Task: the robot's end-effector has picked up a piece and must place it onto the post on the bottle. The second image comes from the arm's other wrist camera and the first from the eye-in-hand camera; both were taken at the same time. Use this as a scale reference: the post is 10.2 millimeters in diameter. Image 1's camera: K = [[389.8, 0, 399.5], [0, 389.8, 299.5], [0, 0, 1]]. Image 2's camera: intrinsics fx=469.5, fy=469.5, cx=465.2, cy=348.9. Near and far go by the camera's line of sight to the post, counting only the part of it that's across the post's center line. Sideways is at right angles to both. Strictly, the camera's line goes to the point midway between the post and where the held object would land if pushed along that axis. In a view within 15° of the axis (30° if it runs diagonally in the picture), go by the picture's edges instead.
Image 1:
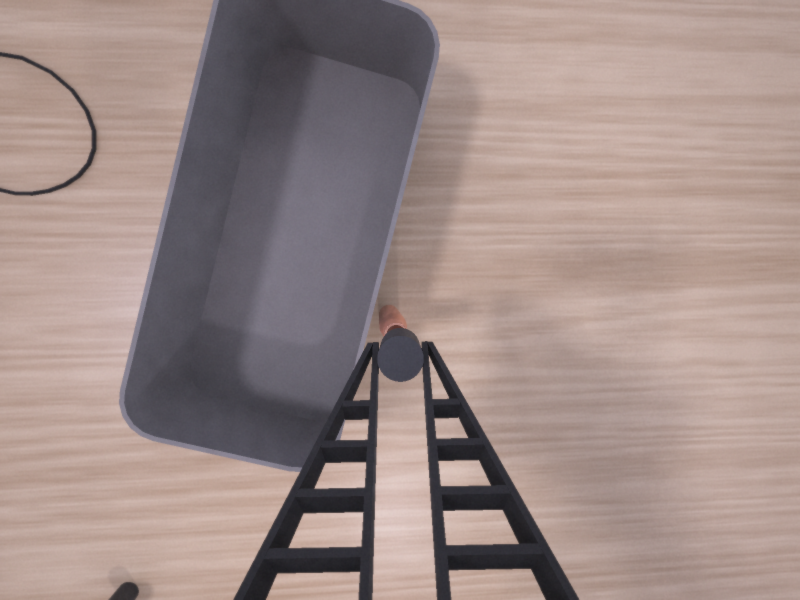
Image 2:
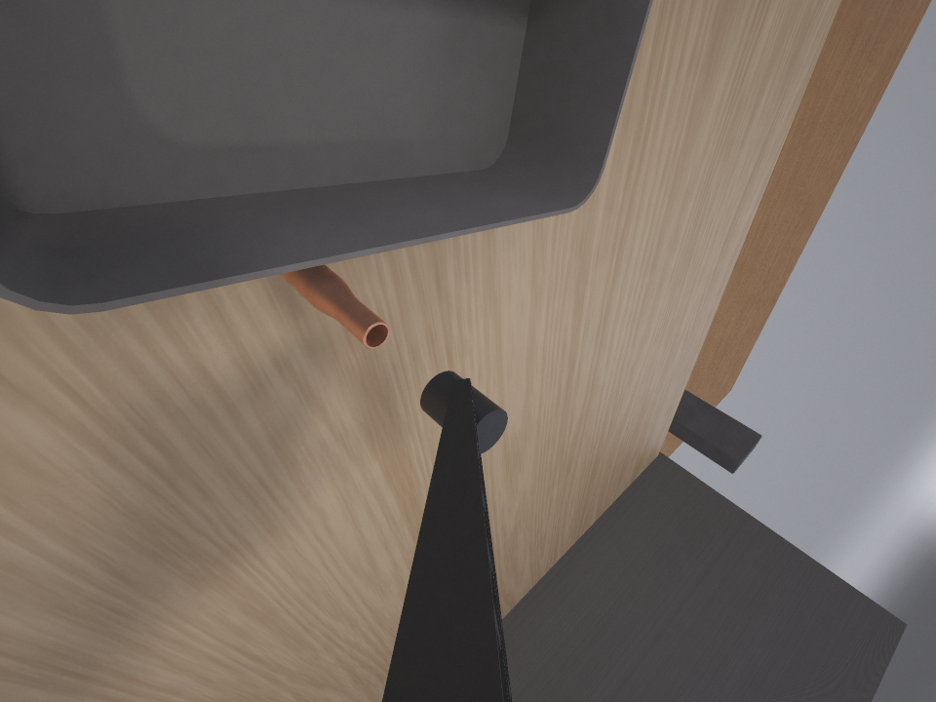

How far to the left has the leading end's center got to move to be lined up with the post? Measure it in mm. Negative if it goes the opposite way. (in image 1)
-0.1
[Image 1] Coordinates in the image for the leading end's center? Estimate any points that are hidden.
(400, 347)
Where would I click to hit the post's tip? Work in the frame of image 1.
(396, 334)
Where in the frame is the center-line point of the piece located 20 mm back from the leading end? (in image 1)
(400, 358)
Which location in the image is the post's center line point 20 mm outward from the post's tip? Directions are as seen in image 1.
(398, 341)
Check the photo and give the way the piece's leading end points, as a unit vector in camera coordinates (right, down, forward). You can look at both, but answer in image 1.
[0.00, -0.05, 1.00]
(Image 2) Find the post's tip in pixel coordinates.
(377, 335)
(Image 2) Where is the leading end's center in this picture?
(439, 391)
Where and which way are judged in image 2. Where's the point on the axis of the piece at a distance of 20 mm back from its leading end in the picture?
(487, 431)
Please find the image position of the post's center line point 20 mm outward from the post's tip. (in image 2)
(413, 368)
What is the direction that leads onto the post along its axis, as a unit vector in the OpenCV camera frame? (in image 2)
[-0.66, -0.50, 0.56]
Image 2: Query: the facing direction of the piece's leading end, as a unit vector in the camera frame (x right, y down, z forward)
[-0.65, -0.46, 0.60]
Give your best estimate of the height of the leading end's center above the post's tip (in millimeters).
32.7 mm
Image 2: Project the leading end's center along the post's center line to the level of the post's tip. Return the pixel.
(376, 336)
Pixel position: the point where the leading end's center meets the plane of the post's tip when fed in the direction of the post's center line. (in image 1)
(395, 335)
